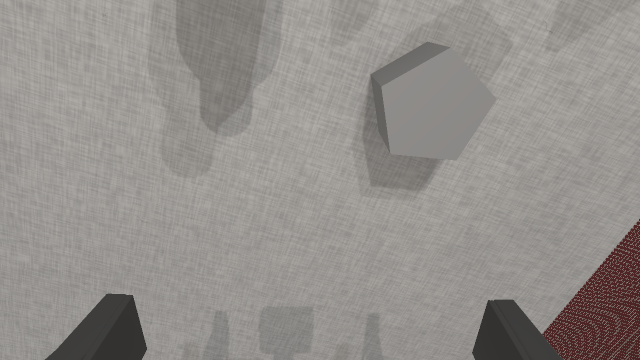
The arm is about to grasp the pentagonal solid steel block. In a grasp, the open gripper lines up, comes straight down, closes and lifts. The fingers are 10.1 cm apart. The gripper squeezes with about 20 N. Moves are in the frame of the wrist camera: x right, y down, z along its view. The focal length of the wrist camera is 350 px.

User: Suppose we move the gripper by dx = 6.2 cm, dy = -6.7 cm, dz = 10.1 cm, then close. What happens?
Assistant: It's held firmly, and lifts cleanly.

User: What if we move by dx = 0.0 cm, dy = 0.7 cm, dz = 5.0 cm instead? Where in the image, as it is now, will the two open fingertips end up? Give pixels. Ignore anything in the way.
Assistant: [199, 291] and [427, 294]

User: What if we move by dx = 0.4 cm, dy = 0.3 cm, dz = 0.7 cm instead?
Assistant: [166, 322] and [481, 326]
